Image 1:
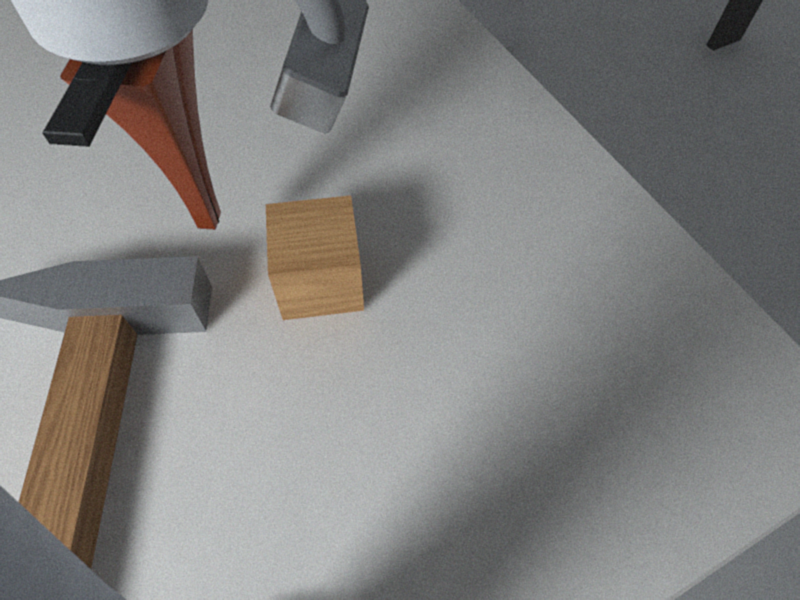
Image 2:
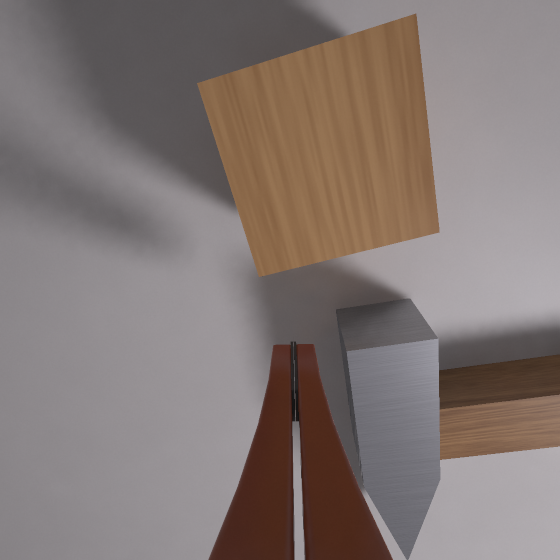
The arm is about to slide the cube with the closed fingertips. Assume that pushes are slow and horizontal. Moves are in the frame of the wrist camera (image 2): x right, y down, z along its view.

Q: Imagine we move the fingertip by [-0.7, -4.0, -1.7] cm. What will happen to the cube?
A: It slides, and turns clockwise by about 15° (seen from above).

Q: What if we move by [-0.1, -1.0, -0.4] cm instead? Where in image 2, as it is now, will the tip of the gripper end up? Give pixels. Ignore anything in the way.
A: [290, 326]

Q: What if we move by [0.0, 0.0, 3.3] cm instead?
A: [290, 339]

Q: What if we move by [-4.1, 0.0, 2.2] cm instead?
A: [185, 344]
